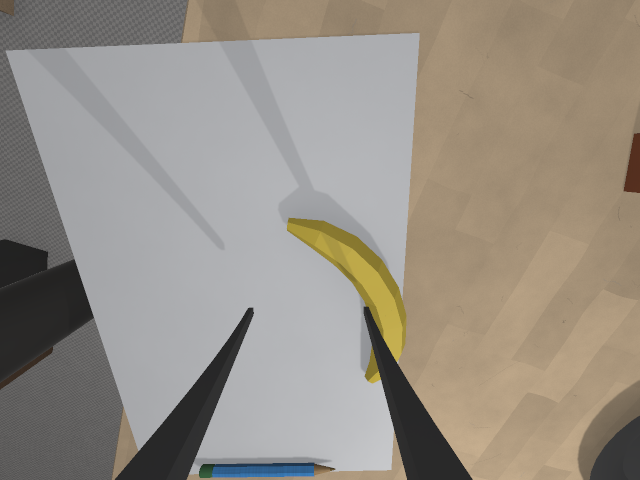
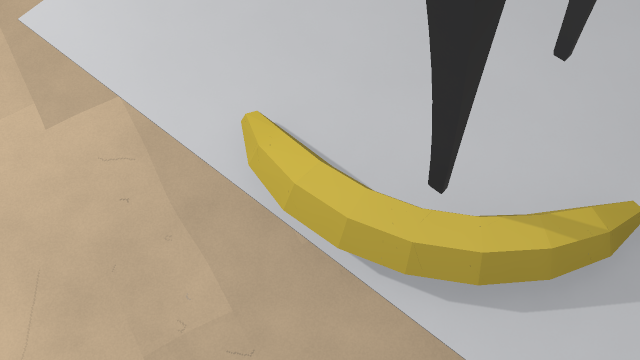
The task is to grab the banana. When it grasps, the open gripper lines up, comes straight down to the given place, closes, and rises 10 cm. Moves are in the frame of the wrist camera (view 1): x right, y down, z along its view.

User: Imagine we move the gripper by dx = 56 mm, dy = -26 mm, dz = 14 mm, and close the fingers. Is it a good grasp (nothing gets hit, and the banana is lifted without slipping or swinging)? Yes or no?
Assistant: Yes

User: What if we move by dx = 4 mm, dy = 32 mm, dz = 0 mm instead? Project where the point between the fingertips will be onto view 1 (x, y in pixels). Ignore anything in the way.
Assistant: [314, 355]

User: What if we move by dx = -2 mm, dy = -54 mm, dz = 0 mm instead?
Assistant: [306, 234]
